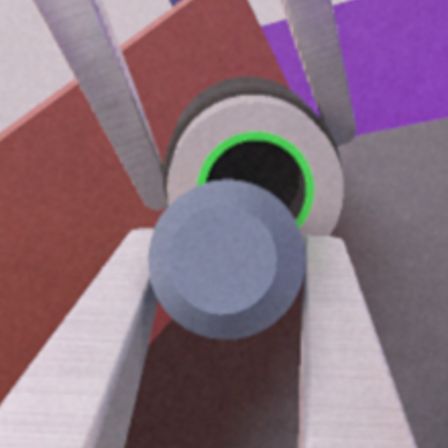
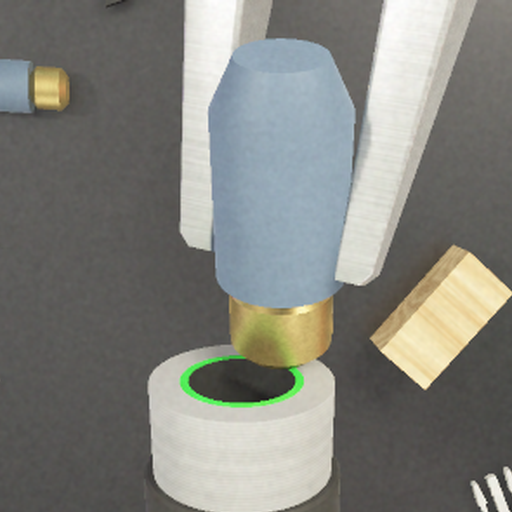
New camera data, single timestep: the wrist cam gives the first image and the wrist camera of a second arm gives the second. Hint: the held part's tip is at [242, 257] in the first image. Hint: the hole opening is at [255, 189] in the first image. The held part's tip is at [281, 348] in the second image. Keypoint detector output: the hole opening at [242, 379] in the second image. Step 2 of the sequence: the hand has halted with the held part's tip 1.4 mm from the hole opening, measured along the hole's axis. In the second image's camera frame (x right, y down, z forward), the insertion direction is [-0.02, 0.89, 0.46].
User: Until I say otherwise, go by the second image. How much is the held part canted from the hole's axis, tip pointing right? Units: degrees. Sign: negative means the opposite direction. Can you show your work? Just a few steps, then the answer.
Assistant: Tip at [281, 348]
30 mm back along its center line: [281, 171]
If it were straight, that would be at [283, 156]
The difference has a component of 3.1 px left
At about 7.05 px/mm, that's 3.1 / 7.05 = 0.4 mm
Its tail end leans asin(0.4 / 30) = 1° that way, so its tip points right
Answer: 1

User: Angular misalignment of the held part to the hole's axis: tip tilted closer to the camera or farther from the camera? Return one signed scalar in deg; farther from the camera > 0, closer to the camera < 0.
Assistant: 13

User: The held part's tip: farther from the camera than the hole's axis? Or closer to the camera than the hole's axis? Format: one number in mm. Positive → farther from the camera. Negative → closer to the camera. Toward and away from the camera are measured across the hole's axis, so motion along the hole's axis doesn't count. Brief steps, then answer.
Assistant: Tip at [281, 348], hole at [242, 379]
Gap along the axis ≈ 1.4 mm
Pushed straight in, it lands at [281, 356]
Its miss has a component of 23.6 px farther from the camera
Scale that way ≈ 2.61 px/mm
Offset = 23.6 / 2.61 = 9.0 mm
Answer: 9.0

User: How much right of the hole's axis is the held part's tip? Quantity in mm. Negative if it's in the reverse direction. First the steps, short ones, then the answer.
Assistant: Tip at [281, 348], hole at [242, 379]
Gap along the axis ≈ 1.4 mm
Pushed straight in, it lands at [281, 356]
Its miss has a component of 38.8 px right
Scale that way ≈ 6.42 px/mm
Offset = 38.8 / 6.42 = 6.0 mm
Answer: 6.0
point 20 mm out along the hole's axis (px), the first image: [260, 212]
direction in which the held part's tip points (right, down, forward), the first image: [0.01, 0.13, 0.99]
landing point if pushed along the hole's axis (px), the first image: [242, 255]
